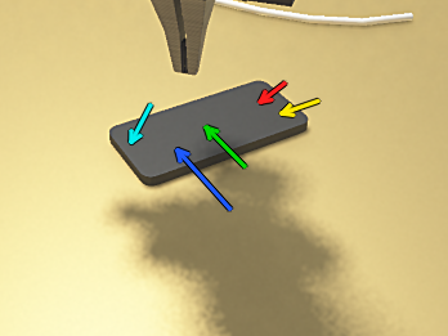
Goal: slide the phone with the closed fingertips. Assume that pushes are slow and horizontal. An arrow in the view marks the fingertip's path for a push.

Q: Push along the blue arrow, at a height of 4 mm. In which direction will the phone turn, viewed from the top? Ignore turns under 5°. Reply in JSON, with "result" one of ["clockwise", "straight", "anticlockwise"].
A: {"result": "clockwise"}
